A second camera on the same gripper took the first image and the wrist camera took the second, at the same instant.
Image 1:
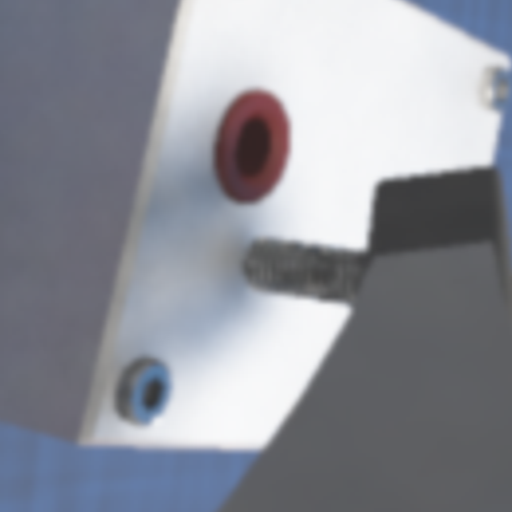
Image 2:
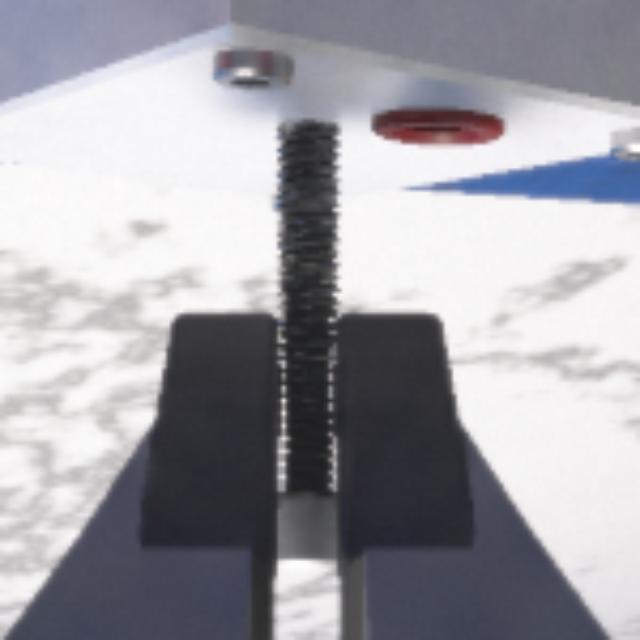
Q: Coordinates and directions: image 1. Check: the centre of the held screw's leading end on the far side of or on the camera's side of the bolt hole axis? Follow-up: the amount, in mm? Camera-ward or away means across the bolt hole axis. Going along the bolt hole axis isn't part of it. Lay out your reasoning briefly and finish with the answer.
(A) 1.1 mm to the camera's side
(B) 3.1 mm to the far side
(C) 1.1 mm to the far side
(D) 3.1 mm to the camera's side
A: Image 1: tip at (258, 263), bolt hole at (259, 147)
Image 2: tip at (308, 125), bolt hole at (437, 135)
Let g be the gap along the axis, d the offset away from image 1's camera, and s the offset downward in image 1
s ≈ 11.9 mm
In image 1 it looks 1.8 mm out along the axis: 0.81 g + 0.59 d - 0.03 s = 1.8
In image 2 it looks -11.5 mm across the axis (right is positive): -0.57 d - 0.82 s = -11.5
Solving: g = 0.4 mm, d = 3.1 mm
Answer: B
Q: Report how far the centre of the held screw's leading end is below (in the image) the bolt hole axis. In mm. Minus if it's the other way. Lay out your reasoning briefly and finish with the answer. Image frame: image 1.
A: Tip at (258, 263), bolt hole at (259, 147)
Gap along the axis ≈ 0.3 mm
Pushed straight in, it lands at (256, 263)
Its miss has a component of 114.4 px down in the image
Scale that way ≈ 9.64 px/mm
Offset = 114.4 / 9.64 = 11.9 mm
Answer: 11.9
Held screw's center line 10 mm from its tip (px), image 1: (336, 275)
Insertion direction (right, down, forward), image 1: [-0.86, -0.09, 0.49]
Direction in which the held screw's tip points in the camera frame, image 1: [-0.86, -0.04, 0.51]
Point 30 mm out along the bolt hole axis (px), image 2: (427, 467)
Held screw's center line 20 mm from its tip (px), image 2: (308, 348)
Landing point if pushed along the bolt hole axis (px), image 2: (308, 122)
